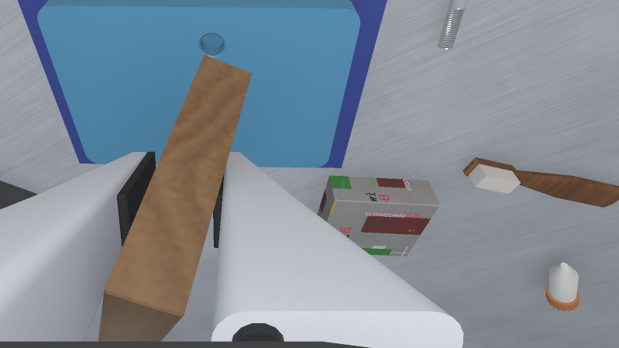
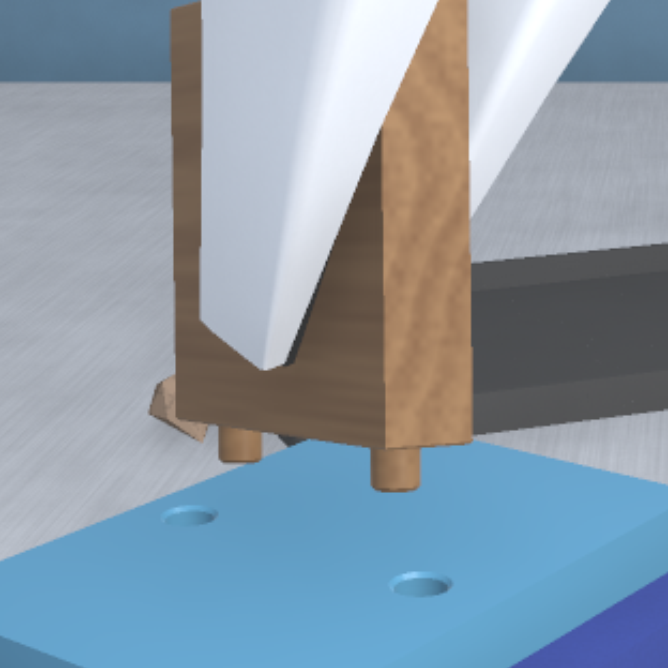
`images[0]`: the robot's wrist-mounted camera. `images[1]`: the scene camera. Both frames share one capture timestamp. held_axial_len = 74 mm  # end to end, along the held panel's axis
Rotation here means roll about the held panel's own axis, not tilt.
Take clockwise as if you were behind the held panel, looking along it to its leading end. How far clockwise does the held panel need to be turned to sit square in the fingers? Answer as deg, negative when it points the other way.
-18
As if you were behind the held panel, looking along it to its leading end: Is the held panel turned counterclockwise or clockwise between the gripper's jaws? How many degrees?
clockwise, 18°
